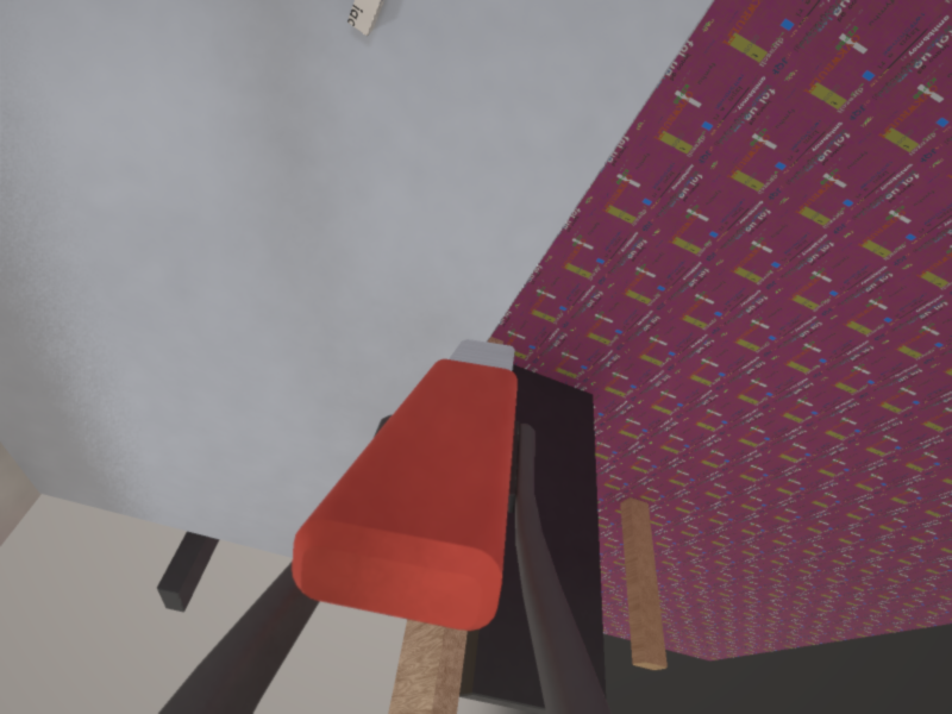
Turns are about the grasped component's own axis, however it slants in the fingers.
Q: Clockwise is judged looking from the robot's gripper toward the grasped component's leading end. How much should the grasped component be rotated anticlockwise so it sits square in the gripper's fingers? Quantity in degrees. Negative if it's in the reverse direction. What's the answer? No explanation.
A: 6
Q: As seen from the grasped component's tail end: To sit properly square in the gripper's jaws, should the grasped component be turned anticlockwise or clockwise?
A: anticlockwise
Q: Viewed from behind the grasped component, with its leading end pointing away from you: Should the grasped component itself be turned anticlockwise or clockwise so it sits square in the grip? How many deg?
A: 6° anticlockwise
